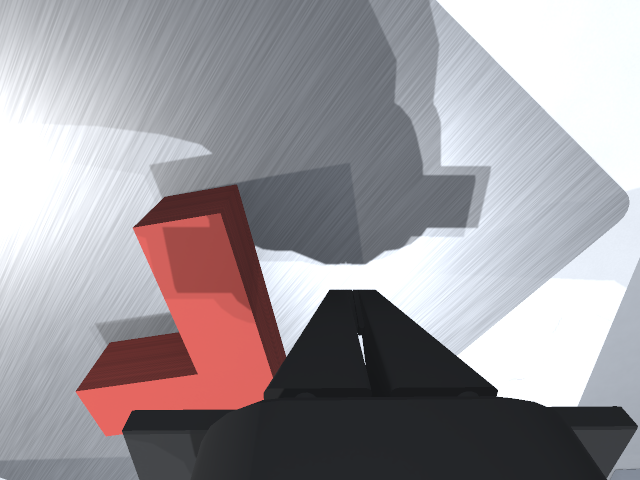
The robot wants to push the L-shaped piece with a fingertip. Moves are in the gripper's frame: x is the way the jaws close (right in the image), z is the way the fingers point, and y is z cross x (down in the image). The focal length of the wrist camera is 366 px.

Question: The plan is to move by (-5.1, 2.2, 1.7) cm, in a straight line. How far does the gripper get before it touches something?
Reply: About 2.4 cm

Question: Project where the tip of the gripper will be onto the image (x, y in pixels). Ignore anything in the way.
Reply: (234, 311)

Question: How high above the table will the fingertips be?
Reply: -0.2 cm

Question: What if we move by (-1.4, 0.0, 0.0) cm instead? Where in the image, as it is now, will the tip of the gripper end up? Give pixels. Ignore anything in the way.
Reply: (317, 293)
